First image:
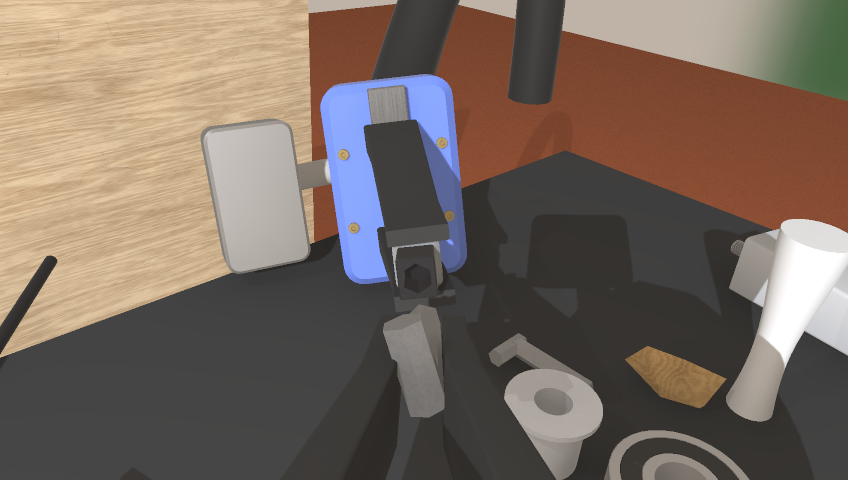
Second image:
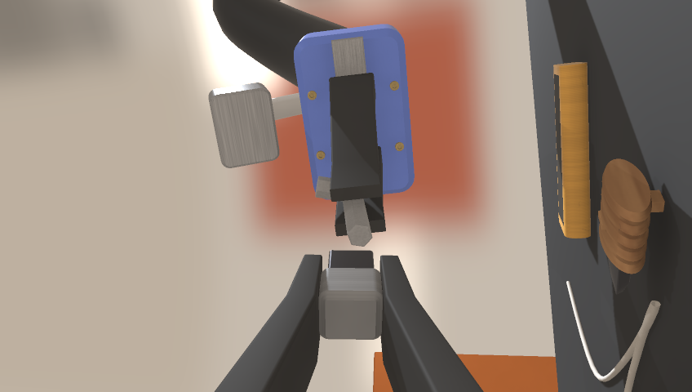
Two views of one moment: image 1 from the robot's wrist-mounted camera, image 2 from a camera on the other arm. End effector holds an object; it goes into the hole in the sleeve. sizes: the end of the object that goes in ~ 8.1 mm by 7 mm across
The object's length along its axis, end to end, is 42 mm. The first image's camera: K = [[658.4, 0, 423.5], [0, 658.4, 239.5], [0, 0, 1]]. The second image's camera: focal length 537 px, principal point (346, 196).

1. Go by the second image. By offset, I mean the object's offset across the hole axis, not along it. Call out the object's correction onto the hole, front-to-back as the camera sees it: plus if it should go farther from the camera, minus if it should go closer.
-2 mm
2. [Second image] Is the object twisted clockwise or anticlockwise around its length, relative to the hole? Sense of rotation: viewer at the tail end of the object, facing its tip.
anticlockwise
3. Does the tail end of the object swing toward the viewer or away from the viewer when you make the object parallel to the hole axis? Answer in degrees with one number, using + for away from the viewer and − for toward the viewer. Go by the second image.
0
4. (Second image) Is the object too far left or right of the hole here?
right
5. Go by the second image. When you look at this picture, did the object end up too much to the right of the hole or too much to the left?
right
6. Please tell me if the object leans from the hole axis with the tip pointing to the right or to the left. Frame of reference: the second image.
right
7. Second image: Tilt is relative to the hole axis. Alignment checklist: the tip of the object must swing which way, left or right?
left
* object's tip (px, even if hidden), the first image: (423, 319)
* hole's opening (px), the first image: (416, 278)
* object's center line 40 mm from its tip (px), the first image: (422, 393)
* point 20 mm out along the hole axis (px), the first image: (415, 306)
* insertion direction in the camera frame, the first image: [0.00, -0.28, 0.96]
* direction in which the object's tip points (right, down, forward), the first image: [0.00, -0.21, 0.98]
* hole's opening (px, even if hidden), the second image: (351, 266)
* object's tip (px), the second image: (360, 236)
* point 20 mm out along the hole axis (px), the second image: (351, 233)
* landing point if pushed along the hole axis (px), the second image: (360, 272)
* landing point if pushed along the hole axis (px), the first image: (424, 287)
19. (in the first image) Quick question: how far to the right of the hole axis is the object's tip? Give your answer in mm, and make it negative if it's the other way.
2
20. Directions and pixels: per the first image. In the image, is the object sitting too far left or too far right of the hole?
Right
